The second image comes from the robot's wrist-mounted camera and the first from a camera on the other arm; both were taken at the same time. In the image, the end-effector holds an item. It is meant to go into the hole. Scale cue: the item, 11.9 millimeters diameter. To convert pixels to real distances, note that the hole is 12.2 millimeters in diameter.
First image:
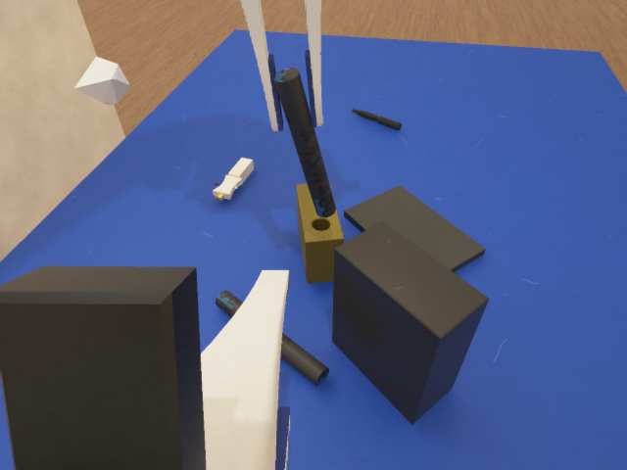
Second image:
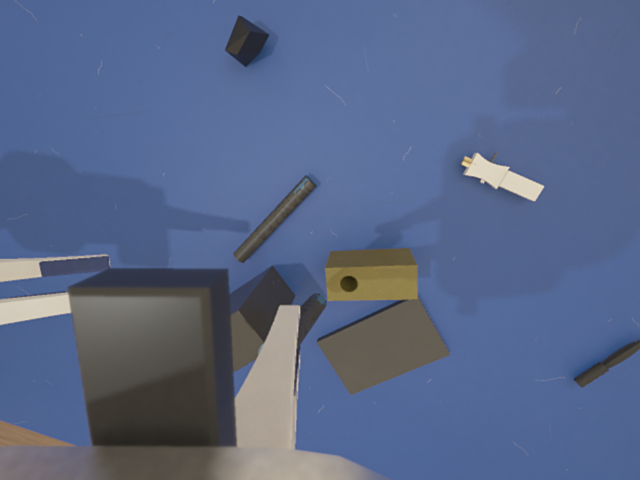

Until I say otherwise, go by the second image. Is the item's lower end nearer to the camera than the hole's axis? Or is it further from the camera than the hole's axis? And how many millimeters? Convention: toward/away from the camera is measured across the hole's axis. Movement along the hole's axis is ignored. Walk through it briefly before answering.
The second image: leading end at [317, 302], hole at [348, 284]
The first image: leading end at [326, 210], hole at [321, 223]
Let g be the gap along the axis, d the offset away from the second image's camera, and s the offset to the right in the second image
s ≈ -18.0 mm
In the second image it looks 13.5 mm out along the axis: 0.39 g + 0.92 d + 0.09 s = 13.5
In the first image it looks 8.0 mm out along the axis: 0.74 g - 0.08 d + 0.66 s = 8.0
Solving: g = 27.4 mm, d = 4.8 mm
Answer: 4.8 mm further
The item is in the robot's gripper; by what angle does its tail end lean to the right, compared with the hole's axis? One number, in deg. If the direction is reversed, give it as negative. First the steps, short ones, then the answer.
Leading end at [317, 302]
30 mm back along its center line: [306, 315]
If it were straight, that would be at [310, 327]
The difference has a component of 5.5 px to the left
At about 1.86 px/mm, that's 5.5 / 1.86 = 3.0 mm
Its tail end leans asin(3.0 / 30) = 6° that way, so its leading end points to the right
Answer: -6
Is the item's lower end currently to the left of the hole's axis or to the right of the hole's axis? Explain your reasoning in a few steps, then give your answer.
Leading end at [317, 302], hole at [348, 284]
Gap along the axis ≈ 27.3 mm
Pushed straight in, it lands at [322, 285]
Its miss has a component of 25.8 px to the left
Scale that way ≈ 1.44 px/mm
Offset = 25.8 / 1.44 = 17.9 mm
Answer: Left
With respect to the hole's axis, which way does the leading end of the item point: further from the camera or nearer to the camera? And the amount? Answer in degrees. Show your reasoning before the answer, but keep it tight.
Leading end at [317, 302]
30 mm back along its center line: [306, 315]
If it were straight, that would be at [310, 327]
The difference has a component of 9.9 px nearer to the camera
At about 1.65 px/mm, that's 9.9 / 1.65 = 6.0 mm
Its tail end leans asin(6.0 / 30) = 12° that way, so its leading end points further from the camera
Answer: 12 deg further
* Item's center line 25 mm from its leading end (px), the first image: [316, 178]
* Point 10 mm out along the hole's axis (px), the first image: [321, 212]
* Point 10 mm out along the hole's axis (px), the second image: [348, 290]
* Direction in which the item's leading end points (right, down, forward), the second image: [0.19, -0.06, 0.98]
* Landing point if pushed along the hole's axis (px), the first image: [325, 243]
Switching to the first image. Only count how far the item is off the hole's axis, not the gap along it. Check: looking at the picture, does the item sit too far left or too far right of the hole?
Too far right
